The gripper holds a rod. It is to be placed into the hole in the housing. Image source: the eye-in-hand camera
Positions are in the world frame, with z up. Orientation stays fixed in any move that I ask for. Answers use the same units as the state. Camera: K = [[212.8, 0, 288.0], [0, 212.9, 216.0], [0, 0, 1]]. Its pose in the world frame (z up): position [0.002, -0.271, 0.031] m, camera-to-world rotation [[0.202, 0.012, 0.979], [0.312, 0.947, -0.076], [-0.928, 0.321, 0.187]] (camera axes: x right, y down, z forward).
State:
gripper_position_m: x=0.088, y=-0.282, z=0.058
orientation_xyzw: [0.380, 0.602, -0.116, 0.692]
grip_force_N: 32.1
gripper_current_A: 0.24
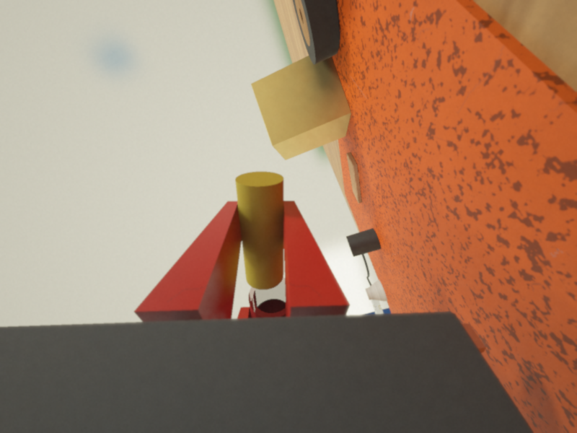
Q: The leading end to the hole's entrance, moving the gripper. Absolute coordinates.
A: x=0.093, y=-0.271, z=0.059
